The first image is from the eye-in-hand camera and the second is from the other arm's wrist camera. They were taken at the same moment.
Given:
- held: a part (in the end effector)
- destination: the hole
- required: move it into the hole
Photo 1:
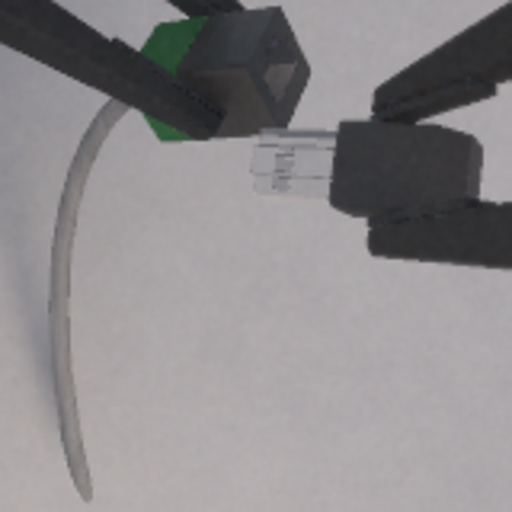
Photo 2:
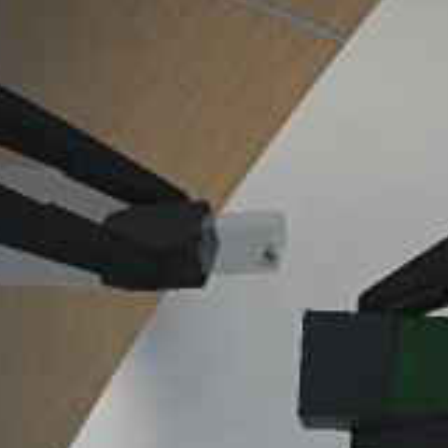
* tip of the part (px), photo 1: [263, 164]
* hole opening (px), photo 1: [281, 69]
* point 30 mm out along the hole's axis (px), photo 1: [426, 58]
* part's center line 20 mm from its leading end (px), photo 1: [372, 170]
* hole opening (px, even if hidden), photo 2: [304, 371]
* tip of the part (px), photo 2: [280, 241]
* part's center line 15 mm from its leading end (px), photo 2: [206, 243]
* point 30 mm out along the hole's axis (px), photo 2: [148, 367]
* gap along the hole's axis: 6.0 mm
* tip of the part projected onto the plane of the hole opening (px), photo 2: [311, 241]
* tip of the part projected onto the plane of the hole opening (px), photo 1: [234, 165]

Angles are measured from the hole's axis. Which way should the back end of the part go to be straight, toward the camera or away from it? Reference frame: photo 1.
Toward the camera, by 4.5°.

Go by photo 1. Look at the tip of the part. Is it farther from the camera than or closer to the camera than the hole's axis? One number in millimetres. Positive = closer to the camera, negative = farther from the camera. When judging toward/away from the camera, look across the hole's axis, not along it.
19.3

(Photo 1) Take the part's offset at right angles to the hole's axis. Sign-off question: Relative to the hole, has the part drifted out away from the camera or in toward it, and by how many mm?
In toward the camera, 19.3 mm

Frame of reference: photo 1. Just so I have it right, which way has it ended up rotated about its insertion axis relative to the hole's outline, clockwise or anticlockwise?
Anticlockwise

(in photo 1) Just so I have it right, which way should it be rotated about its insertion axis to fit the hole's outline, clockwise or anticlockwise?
Clockwise

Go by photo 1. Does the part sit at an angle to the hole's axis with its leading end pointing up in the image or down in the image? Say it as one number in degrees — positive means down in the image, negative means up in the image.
-5.1

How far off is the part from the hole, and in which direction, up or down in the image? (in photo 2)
24.9 mm up

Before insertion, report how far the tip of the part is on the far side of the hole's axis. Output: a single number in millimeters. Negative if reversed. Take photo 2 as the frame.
7.3

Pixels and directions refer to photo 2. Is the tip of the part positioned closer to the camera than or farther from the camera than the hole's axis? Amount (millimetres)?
7.3 mm farther
